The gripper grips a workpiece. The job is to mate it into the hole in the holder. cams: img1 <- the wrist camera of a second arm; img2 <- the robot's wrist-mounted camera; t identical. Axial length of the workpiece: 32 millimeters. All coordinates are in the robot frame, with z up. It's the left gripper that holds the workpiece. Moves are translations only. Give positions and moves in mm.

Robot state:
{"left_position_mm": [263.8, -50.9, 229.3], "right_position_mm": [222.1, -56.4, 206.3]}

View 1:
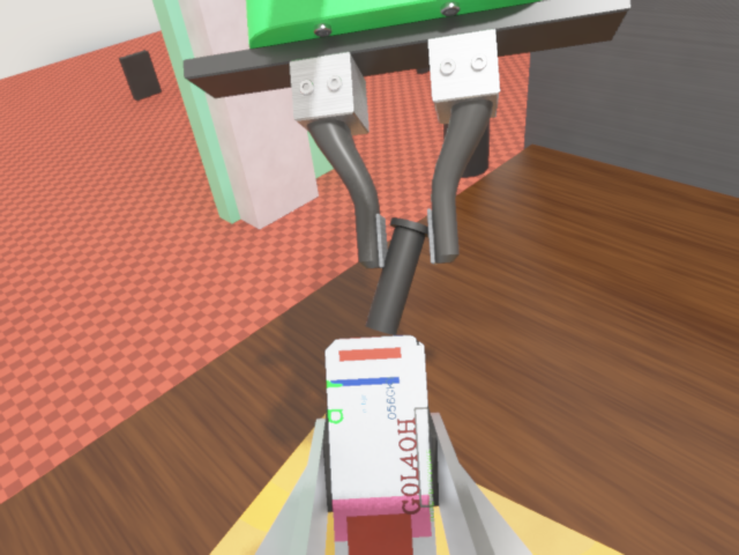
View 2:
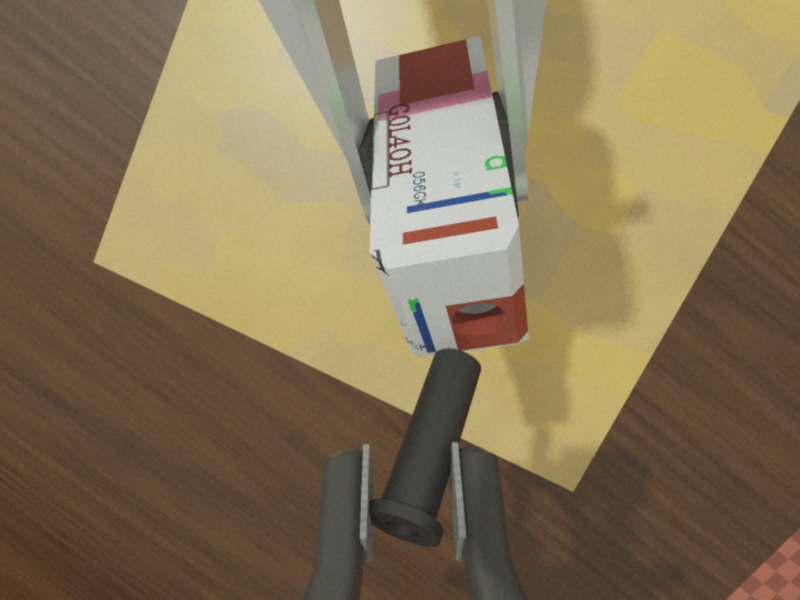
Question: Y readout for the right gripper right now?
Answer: -56.4
